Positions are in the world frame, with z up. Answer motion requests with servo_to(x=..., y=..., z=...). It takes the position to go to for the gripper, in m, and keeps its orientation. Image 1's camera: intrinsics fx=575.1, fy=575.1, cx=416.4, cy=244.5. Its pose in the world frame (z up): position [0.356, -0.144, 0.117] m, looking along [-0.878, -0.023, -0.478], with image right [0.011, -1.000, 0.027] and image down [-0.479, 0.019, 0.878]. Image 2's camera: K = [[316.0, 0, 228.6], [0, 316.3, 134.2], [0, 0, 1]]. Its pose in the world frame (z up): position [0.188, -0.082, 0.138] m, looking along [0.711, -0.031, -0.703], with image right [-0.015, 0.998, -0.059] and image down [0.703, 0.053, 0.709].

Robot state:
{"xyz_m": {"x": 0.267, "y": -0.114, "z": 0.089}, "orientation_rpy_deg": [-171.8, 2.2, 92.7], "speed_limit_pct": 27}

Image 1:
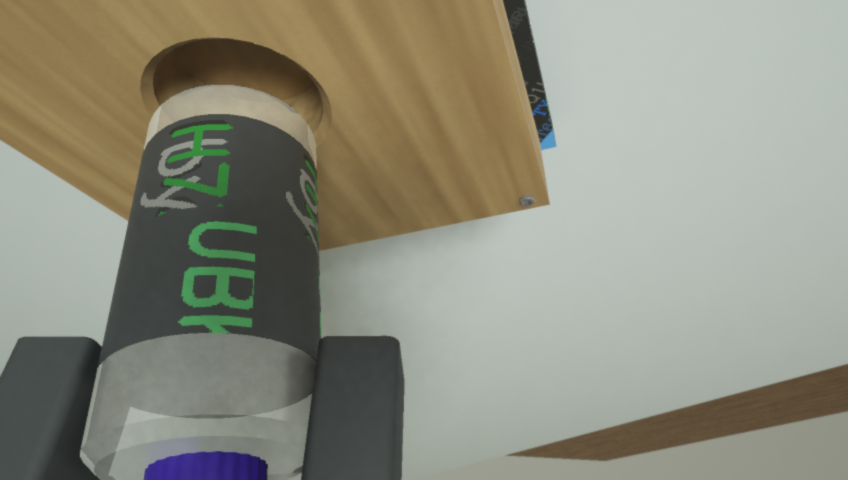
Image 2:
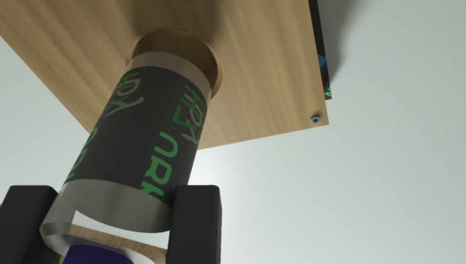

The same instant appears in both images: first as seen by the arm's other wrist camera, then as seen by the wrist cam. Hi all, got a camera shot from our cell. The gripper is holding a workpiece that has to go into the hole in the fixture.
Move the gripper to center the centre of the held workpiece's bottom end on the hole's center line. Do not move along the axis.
servo_to(x=0.267, y=-0.114, z=0.089)
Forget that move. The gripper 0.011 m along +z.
servo_to(x=0.267, y=-0.114, z=0.100)
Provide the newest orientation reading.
[-171.8, 2.2, 92.7]
